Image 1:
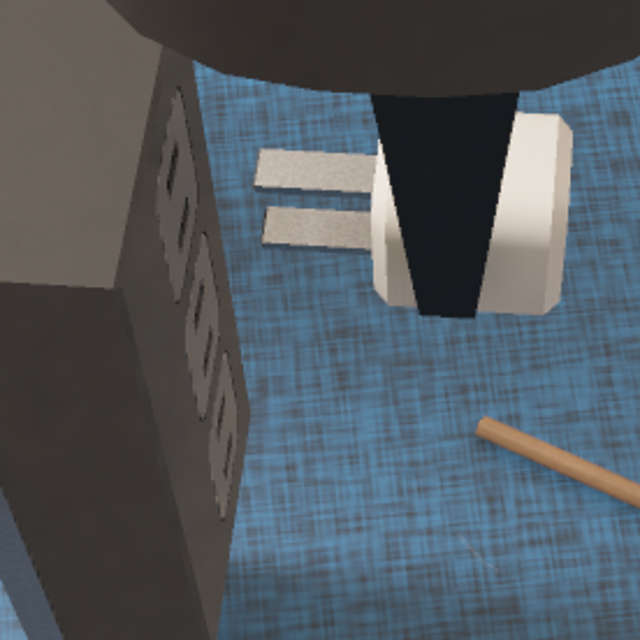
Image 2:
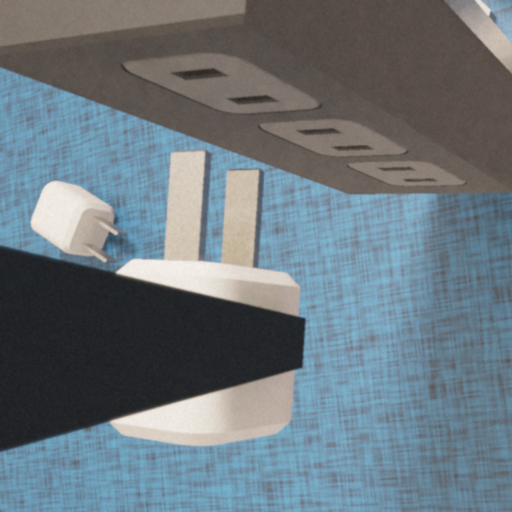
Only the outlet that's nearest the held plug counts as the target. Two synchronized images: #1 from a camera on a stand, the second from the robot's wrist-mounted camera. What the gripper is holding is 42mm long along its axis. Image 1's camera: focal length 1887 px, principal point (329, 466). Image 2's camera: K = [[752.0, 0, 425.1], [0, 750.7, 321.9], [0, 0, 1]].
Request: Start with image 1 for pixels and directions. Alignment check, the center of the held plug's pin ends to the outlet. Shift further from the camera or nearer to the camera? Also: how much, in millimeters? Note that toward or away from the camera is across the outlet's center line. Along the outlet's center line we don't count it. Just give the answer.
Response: Further, 0.5 mm
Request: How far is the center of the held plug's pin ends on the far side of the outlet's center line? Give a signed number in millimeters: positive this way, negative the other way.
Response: -0.5
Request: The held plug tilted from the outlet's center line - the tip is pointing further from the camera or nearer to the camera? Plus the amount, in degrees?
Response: 0°
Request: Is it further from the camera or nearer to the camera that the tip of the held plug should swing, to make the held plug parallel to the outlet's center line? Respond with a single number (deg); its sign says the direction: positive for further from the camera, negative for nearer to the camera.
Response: 0
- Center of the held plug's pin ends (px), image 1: (259, 199)
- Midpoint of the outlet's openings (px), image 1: (178, 197)
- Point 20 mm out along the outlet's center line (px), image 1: (321, 205)
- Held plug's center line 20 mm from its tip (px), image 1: (403, 208)
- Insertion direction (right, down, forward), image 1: [-0.99, -0.07, 0.10]
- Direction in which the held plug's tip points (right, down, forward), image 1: [-0.99, -0.07, 0.10]
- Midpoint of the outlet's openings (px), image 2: (227, 87)
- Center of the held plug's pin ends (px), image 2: (220, 160)
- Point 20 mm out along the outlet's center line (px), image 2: (218, 216)
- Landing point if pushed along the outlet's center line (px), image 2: (224, 86)
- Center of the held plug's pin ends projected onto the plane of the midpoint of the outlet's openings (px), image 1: (177, 194)
